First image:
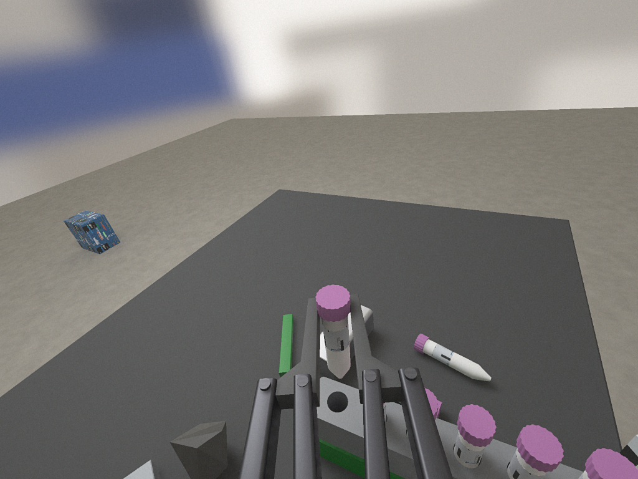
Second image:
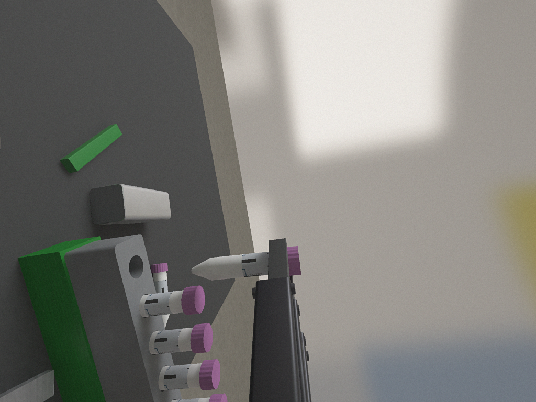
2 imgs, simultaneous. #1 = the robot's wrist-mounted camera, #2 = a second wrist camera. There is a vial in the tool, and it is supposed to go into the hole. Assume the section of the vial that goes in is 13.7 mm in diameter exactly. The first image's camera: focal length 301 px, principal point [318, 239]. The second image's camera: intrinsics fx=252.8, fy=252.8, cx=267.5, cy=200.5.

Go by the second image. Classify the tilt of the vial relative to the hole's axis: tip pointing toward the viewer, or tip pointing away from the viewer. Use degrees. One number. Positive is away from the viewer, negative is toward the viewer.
-1
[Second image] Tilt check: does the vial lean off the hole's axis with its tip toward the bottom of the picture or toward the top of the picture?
Up
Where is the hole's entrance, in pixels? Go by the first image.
[337, 401]
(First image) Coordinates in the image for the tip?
[340, 376]
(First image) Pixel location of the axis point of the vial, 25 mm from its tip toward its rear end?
[337, 350]
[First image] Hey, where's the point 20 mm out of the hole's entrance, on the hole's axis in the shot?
[334, 385]
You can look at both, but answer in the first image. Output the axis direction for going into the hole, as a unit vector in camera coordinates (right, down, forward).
[0.13, 0.83, 0.54]
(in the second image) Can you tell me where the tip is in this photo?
[192, 270]
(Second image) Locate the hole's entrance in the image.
[136, 266]
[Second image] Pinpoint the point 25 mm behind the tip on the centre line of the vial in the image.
[231, 266]
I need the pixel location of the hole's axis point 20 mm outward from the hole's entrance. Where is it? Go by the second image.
[165, 262]
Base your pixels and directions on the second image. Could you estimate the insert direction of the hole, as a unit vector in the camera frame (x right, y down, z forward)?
[-0.98, 0.15, 0.11]
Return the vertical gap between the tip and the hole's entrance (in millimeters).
38
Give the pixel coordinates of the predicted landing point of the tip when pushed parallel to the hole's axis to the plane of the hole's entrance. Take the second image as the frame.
[136, 278]
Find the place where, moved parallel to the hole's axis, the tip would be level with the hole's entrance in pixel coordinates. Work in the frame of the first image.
[345, 408]
